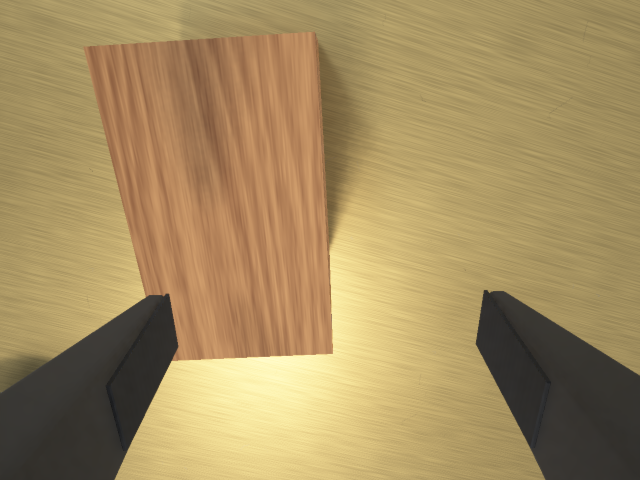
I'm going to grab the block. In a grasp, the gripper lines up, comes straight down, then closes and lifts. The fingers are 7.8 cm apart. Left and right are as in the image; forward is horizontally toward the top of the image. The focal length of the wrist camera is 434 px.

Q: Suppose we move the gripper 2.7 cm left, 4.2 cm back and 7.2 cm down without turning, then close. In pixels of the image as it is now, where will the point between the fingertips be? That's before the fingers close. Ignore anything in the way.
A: (264, 308)

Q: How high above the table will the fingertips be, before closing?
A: 4.9 cm

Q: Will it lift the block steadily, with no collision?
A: Yes.
